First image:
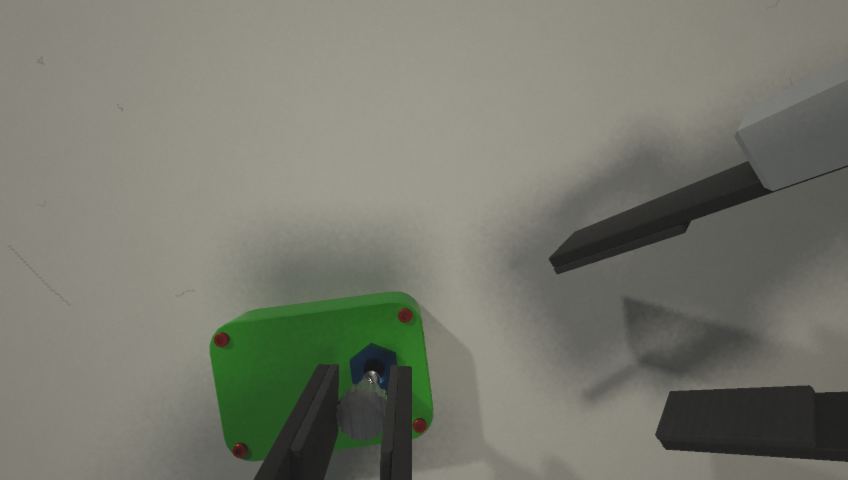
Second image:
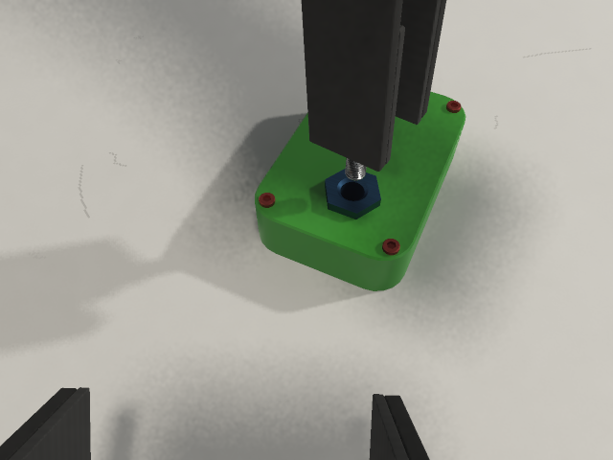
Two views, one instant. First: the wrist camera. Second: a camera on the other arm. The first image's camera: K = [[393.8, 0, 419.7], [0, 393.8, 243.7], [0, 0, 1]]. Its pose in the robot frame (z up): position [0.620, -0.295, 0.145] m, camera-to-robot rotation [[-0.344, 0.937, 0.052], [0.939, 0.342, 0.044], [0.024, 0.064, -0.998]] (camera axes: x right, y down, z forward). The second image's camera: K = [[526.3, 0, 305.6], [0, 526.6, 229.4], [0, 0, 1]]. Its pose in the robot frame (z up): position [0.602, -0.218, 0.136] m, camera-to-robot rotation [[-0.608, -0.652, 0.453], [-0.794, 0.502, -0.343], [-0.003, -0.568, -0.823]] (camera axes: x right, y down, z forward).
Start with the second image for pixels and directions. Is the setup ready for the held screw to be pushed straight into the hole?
Yes. It's lined up and straight, so guide it straight in.
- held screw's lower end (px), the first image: [371, 379]
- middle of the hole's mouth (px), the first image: [374, 371]
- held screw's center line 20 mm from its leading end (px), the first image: [364, 409]
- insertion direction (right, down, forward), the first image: [-0.02, -0.06, 1.00]
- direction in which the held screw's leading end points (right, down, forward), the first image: [-0.02, -0.07, 1.00]
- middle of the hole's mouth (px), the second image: [352, 189]
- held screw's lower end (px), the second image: [355, 173]
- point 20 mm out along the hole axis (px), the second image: [357, 141]
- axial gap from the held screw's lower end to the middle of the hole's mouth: 7 mm
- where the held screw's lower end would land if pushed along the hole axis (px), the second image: [353, 189]
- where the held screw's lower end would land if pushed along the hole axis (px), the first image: [373, 370]
